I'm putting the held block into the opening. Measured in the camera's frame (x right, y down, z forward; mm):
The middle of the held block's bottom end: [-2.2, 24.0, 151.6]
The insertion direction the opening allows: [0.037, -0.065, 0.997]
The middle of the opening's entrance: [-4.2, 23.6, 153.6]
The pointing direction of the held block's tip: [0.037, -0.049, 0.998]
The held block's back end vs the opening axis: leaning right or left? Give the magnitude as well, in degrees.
0 deg
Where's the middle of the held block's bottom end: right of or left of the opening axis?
Right
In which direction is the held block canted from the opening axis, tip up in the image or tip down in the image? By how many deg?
1 deg down
